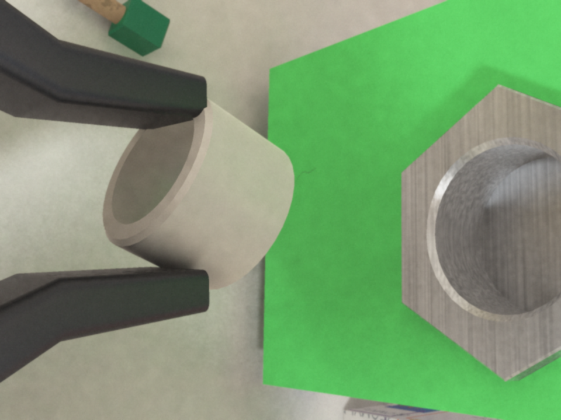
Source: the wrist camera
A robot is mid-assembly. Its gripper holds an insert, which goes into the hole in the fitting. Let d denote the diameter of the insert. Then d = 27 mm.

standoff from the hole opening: 39.0 mm
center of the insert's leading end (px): (236, 215)
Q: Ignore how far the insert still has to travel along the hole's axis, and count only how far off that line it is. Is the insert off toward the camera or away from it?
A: away
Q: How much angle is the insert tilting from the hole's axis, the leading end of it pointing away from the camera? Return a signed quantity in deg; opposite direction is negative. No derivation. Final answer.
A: -3
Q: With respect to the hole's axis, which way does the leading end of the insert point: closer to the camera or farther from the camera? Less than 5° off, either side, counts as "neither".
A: neither
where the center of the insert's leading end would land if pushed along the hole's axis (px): (390, 233)
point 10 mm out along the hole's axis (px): (466, 223)
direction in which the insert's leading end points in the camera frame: [0.70, 0.44, 0.56]
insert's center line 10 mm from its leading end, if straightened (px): (186, 209)
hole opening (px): (500, 228)
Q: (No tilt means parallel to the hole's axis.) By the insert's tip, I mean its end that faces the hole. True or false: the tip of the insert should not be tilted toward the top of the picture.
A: False
